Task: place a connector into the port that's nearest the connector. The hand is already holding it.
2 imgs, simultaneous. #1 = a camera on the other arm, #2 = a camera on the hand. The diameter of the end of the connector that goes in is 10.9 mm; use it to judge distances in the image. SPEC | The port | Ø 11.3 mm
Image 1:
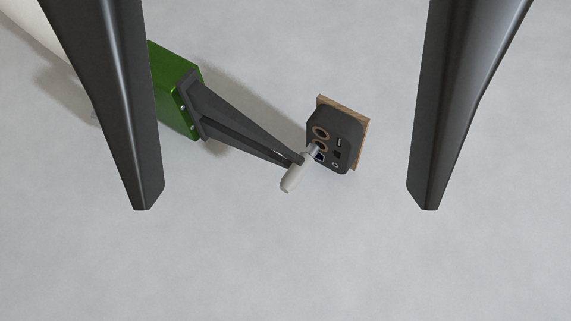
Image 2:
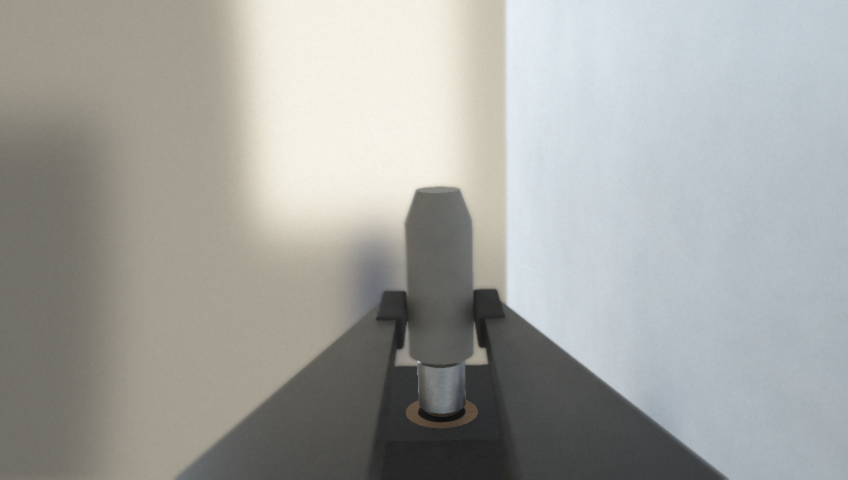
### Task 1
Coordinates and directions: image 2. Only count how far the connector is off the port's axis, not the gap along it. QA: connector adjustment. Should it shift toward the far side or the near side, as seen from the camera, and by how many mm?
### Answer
Far side, 3.2 mm

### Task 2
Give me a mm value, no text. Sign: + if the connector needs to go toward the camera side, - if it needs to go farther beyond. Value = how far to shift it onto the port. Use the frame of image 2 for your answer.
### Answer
-3.2

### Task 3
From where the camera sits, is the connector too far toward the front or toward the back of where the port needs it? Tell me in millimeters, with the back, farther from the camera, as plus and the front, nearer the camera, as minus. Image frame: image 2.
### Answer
-3.2 mm
